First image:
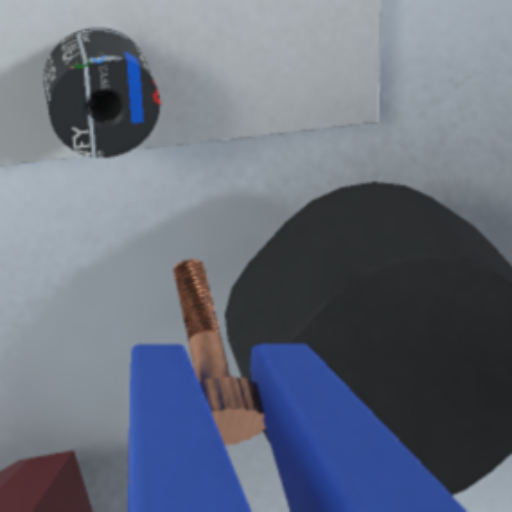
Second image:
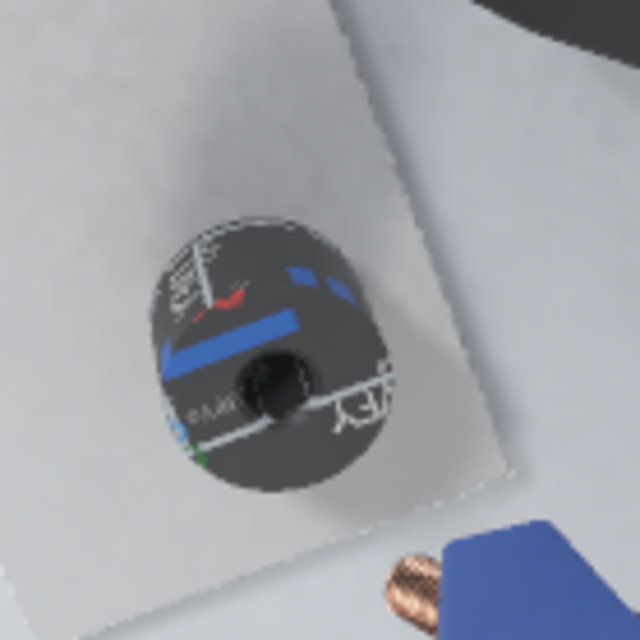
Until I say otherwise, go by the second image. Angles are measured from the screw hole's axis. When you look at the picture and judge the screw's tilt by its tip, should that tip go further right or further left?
The tip should go further right.

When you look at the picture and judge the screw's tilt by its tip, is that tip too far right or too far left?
The tip is too far left.

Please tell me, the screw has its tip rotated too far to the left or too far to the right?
Too far to the left.

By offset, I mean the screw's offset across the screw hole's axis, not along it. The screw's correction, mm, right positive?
-4.3 mm

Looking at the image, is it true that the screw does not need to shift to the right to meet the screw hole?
Yes

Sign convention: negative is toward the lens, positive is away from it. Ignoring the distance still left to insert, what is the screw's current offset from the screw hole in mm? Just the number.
-5.6

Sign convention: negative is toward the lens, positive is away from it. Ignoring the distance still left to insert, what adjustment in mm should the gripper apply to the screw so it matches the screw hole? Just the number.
5.6
